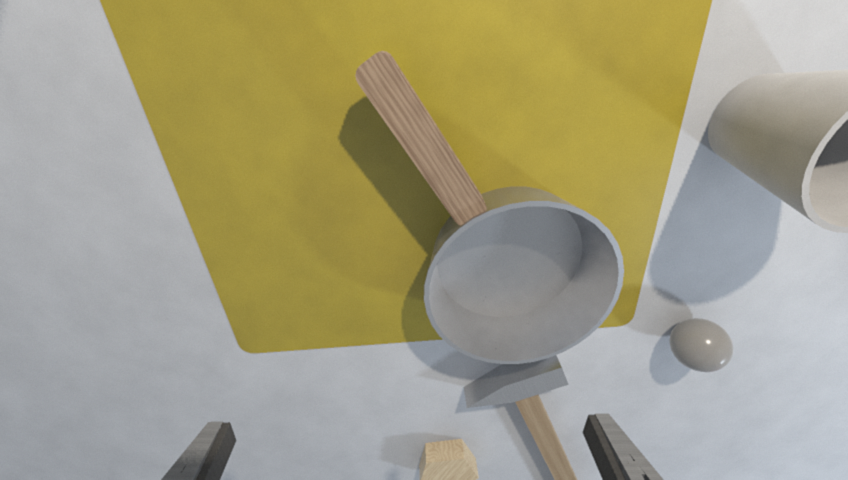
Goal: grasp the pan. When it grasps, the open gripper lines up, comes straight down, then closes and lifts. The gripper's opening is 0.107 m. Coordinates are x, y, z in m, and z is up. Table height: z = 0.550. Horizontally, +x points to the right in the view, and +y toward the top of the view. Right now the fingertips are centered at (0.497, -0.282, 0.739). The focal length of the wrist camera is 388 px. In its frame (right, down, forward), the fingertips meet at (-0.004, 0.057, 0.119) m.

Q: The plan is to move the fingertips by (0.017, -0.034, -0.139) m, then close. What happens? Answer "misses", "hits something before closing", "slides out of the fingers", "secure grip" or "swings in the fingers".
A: misses
